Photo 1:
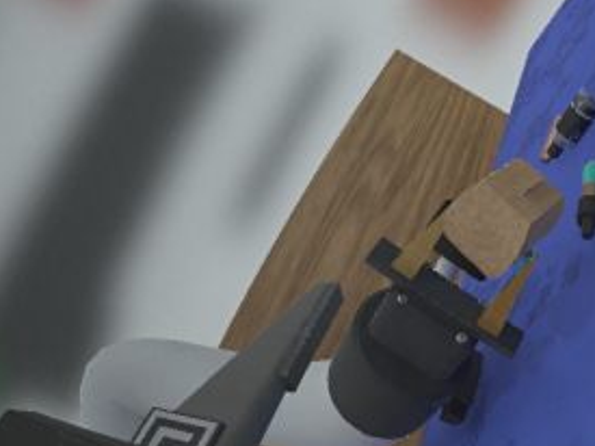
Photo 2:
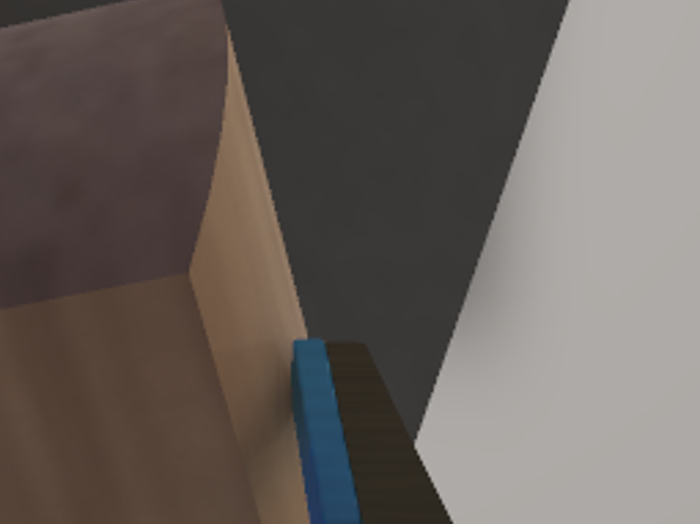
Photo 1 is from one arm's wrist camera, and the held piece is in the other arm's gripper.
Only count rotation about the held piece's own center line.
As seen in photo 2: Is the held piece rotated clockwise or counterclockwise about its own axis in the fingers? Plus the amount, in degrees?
14 deg counterclockwise
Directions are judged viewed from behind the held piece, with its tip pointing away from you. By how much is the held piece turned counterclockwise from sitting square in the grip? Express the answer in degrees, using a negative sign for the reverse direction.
+14
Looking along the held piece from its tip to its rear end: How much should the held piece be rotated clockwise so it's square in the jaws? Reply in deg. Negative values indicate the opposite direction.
-14
